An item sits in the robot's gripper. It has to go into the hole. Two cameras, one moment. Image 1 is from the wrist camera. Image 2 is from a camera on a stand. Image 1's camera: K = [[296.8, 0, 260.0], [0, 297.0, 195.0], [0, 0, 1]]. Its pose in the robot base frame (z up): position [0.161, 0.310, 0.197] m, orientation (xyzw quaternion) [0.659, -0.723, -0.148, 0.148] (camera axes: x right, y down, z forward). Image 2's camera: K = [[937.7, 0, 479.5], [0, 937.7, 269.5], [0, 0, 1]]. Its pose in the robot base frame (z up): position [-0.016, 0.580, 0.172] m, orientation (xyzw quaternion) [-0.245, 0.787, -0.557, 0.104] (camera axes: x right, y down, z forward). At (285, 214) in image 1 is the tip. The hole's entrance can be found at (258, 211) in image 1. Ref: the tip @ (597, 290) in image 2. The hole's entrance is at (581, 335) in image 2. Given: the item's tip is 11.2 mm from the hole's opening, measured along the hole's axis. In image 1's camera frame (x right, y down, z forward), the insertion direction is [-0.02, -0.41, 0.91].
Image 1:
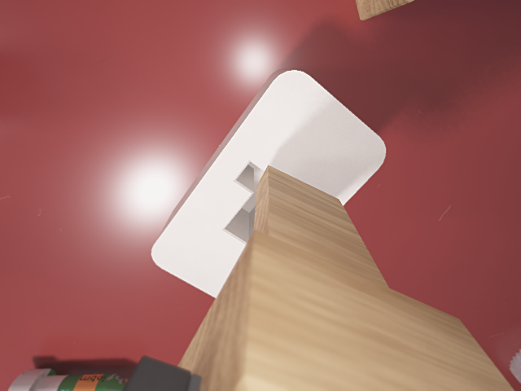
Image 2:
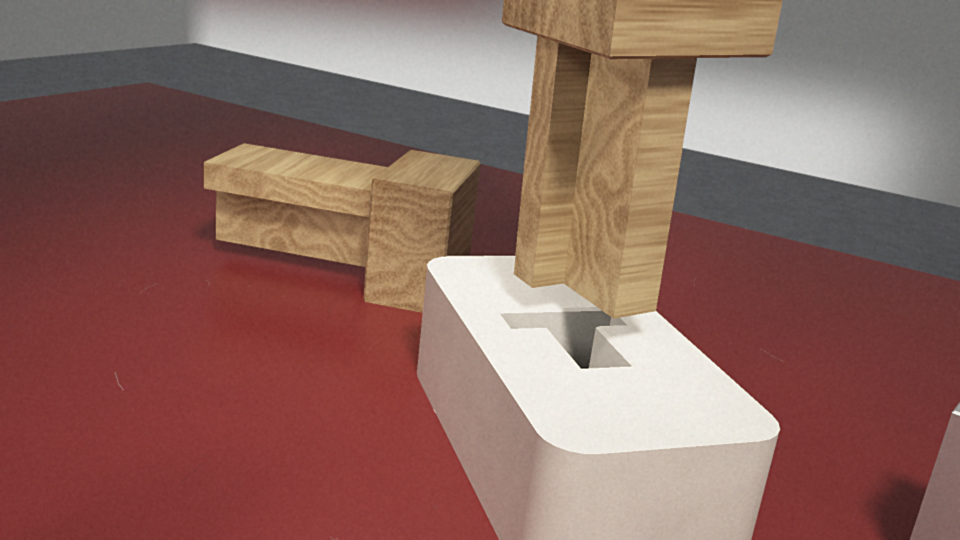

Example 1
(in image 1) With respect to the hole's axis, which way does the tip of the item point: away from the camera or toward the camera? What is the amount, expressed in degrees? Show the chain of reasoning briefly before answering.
If it were straight, the item would be seen about 28° from end-on
It's seen about 27° from end-on
Its back end leans 28 - 27 = 1° toward the camera, so its tip points away from the camera
Answer: 1° away
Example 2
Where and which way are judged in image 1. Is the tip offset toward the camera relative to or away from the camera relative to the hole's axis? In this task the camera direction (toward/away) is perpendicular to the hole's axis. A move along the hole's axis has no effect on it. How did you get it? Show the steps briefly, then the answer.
Image 1: tip at (285, 214), hole at (258, 211)
Image 2: tip at (597, 290), hole at (581, 335)
Let g be the gap along the axis, d the offset away from image 1's camera, and s the offset to the right in image 1
s ≈ 14.6 mm
In image 1 it looks 2.1 mm out along the axis: 0.46 g + 0.88 d - 0.08 s = 2.1
In image 2 it looks 16.2 mm out along the axis: 0.91 g - 0.13 d + 0.39 s = 16.2
Solving: g = 11.2 mm, d = -2.2 mm
Answer: toward
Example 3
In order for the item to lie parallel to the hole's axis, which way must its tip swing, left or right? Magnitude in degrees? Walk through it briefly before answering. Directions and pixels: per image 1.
Tip at (285, 214)
50 mm back along its center line: (293, 275)
If it were straight, that would be at (297, 276)
The difference has a component of 4.2 px left
At about 2.64 px/mm, that's 4.2 / 2.64 = 1.6 mm
Its back end leans asin(1.6 / 50) = 2° that way, so its tip points right
Answer: 2° left
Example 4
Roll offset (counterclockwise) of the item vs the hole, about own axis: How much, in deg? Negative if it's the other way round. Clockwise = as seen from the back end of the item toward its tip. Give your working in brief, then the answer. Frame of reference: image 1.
Across its tip, its midline runs from (249, 198) to (318, 230)
Matched to the hole, that would run from (253, 192) to (314, 235)
So it's rolled about 11° counterclockwise
Answer: 11
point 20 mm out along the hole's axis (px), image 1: (258, 229)
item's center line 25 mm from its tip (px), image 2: (607, 220)
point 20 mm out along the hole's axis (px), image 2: (590, 279)
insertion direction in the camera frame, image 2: [-0.11, 0.93, 0.36]
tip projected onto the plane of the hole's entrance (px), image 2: (592, 320)
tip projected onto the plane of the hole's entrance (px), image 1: (283, 205)
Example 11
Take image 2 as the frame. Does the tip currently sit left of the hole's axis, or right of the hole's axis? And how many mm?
2.8 mm right
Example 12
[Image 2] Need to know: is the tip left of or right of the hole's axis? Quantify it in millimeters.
2.8 mm right
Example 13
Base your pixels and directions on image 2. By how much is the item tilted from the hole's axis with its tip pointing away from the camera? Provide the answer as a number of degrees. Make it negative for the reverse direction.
1
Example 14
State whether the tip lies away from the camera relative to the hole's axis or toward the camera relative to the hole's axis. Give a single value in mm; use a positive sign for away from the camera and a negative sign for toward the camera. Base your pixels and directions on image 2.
14.5
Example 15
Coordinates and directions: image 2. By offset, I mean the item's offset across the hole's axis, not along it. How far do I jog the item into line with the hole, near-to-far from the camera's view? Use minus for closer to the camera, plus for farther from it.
-14.5 mm
